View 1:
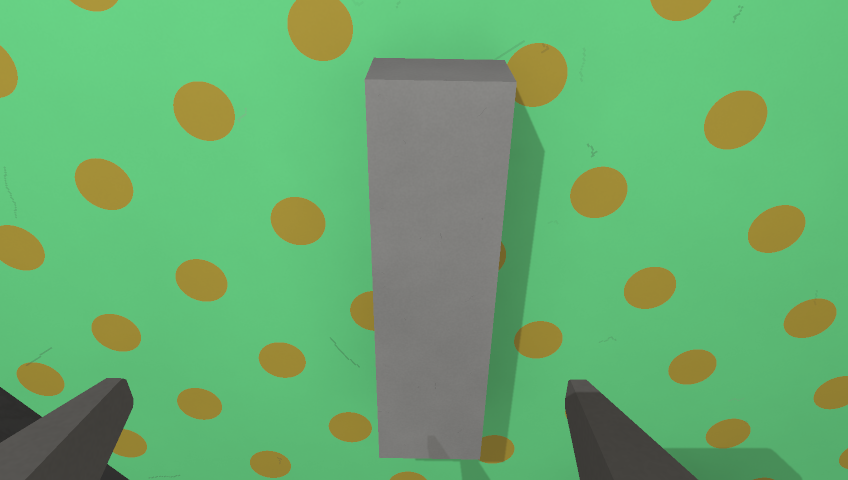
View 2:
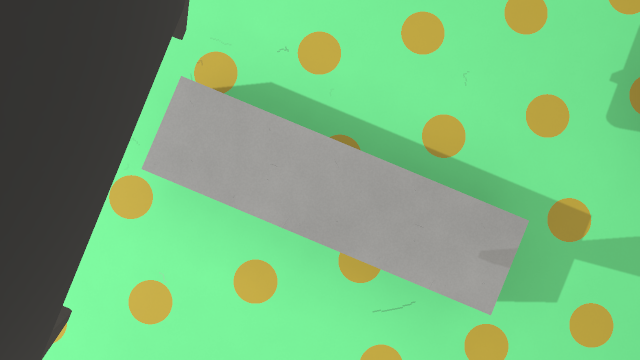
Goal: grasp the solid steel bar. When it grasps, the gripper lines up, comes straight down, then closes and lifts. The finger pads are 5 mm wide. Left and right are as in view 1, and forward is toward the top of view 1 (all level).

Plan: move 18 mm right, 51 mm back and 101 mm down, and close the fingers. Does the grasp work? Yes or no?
Yes
